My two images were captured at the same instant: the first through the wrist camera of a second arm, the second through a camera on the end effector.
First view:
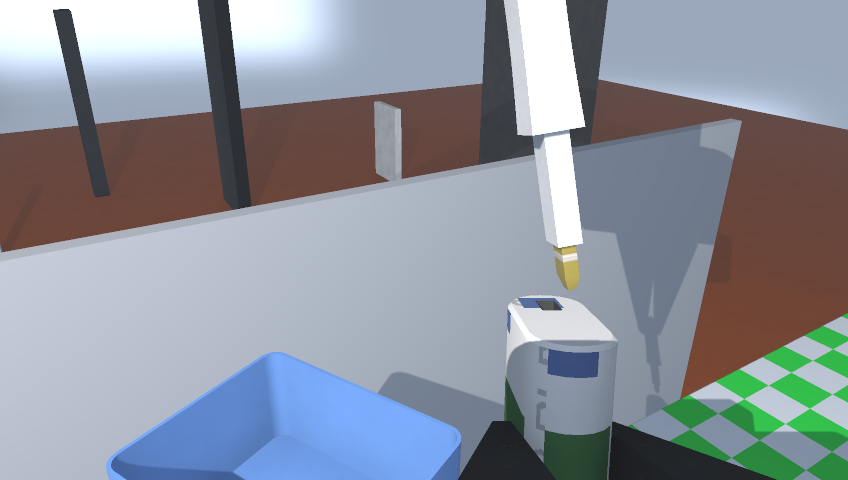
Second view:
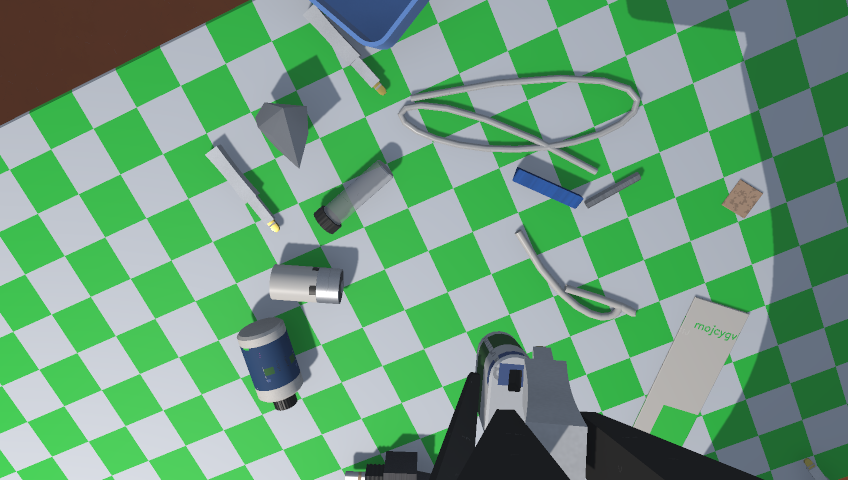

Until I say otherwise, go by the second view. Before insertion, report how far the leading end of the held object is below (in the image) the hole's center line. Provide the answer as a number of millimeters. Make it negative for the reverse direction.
-8

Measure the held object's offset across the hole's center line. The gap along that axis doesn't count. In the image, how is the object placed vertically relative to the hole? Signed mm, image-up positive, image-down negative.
+8 mm

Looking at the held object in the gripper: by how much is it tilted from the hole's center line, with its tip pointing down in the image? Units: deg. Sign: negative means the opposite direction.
+1

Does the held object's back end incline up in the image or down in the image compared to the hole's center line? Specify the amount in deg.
up, 1 degree
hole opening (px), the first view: (548, 305)
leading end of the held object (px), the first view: (569, 287)
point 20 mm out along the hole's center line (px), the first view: (553, 191)
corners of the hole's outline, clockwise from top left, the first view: (534, 300), (553, 300), (562, 310), (542, 310)
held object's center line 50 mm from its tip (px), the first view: (535, 14)
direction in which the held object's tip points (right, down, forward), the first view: [0.16, 0.97, 0.18]
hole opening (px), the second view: (515, 380)
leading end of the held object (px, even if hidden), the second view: (540, 354)
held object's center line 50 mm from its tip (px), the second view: (548, 411)
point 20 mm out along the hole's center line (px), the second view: (528, 403)
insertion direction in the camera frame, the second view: [-0.02, -0.04, 1.00]
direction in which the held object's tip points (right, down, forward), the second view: [0.16, -0.02, 0.99]
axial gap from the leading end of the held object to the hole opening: 1 mm
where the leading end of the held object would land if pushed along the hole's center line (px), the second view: (539, 353)
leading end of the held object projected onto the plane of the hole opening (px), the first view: (569, 292)

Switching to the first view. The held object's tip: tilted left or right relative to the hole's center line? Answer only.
right
